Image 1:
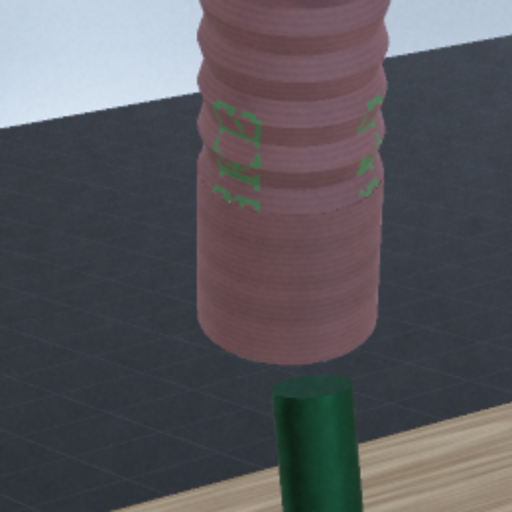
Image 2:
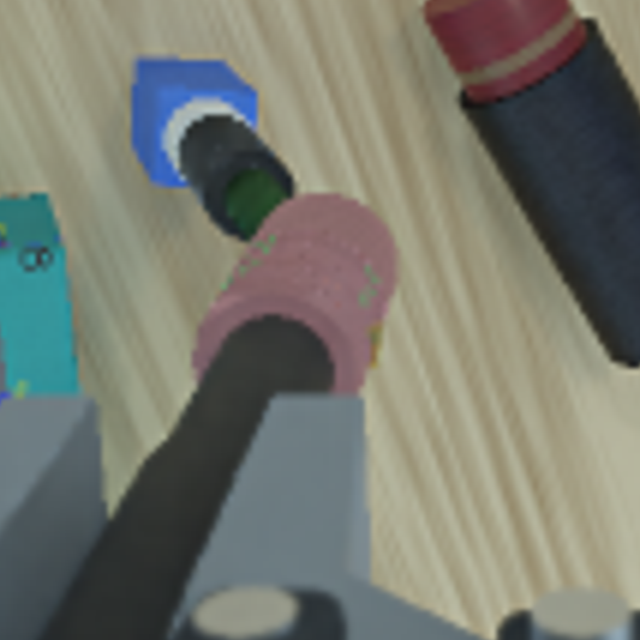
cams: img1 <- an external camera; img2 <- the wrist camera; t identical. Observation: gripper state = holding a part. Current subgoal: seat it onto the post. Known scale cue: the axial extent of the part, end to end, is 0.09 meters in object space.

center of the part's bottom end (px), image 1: (287, 316)
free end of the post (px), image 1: (311, 386)
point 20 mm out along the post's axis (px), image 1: (290, 154)
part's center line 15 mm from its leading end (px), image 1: (290, 161)
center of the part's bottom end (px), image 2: (326, 263)
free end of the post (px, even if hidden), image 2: (303, 261)
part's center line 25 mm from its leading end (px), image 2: (288, 344)
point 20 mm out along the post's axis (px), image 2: (345, 314)
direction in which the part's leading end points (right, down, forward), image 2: [0.00, -0.31, 0.95]
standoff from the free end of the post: 6.1 mm
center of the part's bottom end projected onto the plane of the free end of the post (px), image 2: (313, 248)
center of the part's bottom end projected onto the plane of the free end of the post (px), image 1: (293, 385)
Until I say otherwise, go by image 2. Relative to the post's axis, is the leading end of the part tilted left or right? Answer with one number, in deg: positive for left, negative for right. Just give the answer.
-20
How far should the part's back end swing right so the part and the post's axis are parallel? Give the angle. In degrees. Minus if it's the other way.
20
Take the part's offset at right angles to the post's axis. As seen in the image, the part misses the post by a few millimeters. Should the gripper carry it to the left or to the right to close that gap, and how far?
To the left, 1.2 mm
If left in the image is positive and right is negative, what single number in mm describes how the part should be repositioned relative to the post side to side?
+1.2 mm
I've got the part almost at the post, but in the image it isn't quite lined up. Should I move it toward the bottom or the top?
bottom
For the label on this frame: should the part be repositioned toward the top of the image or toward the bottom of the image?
Bottom
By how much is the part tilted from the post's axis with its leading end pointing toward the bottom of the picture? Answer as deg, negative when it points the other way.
-1
